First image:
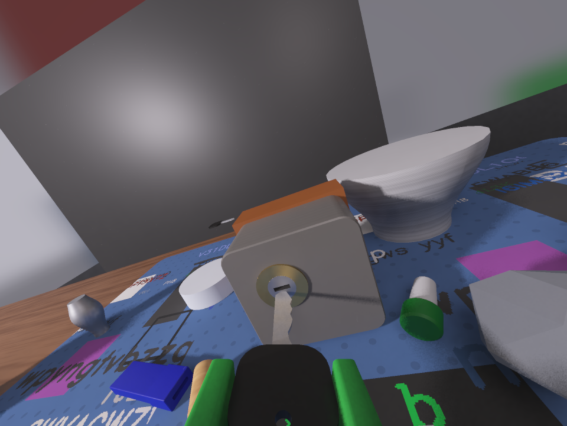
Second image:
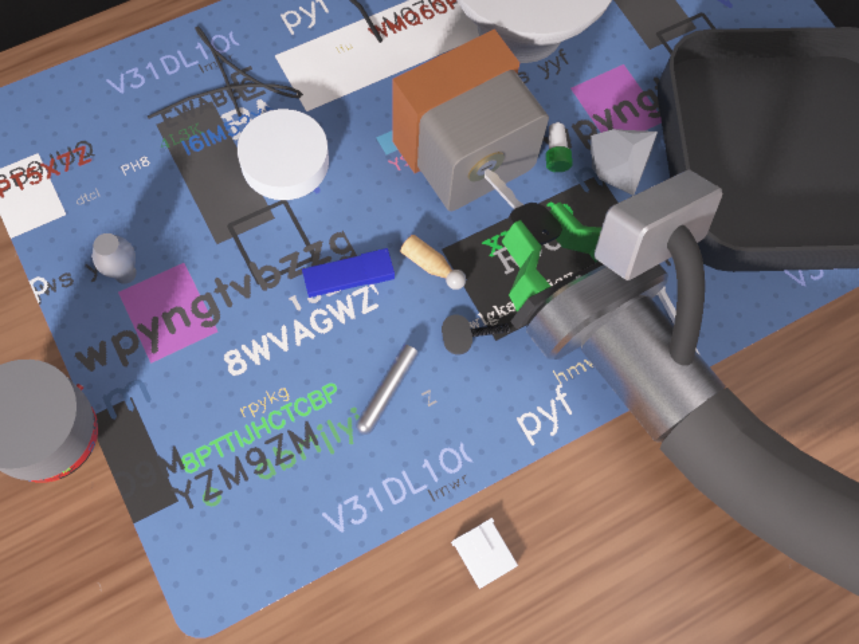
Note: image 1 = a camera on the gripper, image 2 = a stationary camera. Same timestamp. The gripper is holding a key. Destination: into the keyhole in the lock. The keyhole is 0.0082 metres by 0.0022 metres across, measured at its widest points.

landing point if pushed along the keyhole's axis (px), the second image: (486,170)
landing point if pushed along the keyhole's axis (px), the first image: (283,292)
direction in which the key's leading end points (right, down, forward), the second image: [-0.60, -0.73, 0.33]
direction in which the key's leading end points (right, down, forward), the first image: [0.00, -0.25, 0.97]
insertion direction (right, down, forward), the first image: [0.07, -0.34, 0.94]
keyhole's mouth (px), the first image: (282,287)
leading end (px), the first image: (283,293)
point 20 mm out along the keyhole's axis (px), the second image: (504,193)
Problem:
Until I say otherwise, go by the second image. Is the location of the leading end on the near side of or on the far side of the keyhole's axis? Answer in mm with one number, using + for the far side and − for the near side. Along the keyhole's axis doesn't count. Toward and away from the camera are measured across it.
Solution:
3
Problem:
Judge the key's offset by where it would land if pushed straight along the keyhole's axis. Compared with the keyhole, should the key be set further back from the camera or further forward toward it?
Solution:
Further forward
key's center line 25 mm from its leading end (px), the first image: (283,331)
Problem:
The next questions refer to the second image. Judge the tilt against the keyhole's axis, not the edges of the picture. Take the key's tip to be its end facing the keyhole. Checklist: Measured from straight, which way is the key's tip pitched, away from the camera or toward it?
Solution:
The tip is pitched 2° away from the camera.
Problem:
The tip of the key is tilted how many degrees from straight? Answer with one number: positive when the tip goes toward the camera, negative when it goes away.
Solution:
-2°
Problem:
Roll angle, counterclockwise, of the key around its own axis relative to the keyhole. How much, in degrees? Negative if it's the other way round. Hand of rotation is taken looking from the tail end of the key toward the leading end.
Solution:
-21
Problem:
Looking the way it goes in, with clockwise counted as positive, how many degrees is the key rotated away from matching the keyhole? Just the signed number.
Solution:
+21
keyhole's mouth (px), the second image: (486,167)
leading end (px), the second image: (486,170)
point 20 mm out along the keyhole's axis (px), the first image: (278,320)
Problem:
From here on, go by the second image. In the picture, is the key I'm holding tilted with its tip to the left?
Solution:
Yes
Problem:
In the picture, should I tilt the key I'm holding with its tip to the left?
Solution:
No
